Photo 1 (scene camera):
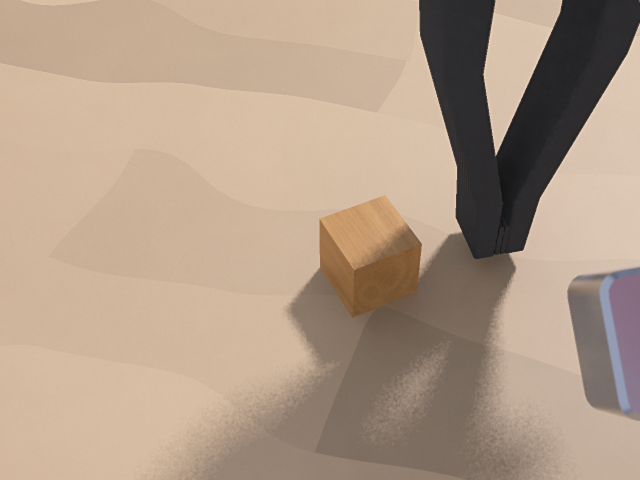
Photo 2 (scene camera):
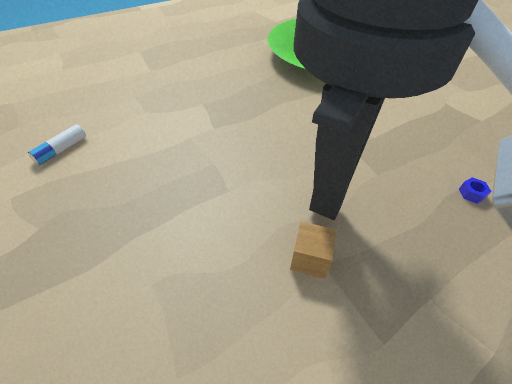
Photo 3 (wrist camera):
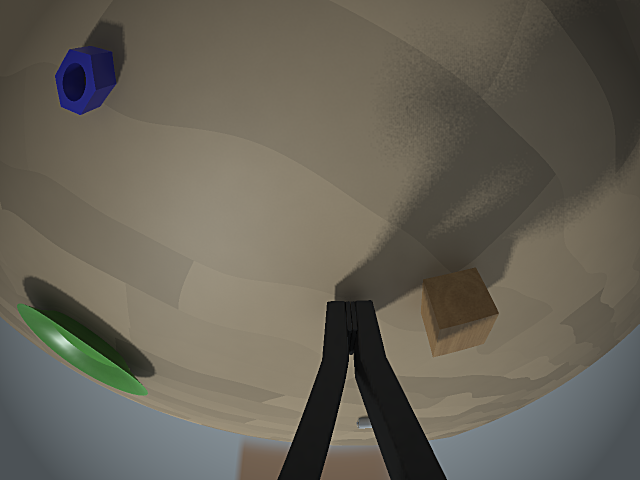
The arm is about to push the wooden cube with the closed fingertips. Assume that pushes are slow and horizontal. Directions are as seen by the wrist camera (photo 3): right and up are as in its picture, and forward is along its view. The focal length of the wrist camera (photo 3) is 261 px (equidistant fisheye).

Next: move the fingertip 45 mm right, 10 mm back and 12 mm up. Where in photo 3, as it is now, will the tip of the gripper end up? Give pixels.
(453, 289)

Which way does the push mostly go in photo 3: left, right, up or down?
right

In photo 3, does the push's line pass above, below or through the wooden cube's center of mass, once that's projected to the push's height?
Above it

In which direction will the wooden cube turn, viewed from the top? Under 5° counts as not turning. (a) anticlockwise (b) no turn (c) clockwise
c

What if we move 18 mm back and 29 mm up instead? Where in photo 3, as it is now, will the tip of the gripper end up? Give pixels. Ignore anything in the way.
(354, 251)

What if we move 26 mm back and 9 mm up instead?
(357, 311)

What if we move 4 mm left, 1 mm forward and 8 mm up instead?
(339, 298)

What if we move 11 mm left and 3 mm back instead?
(324, 318)
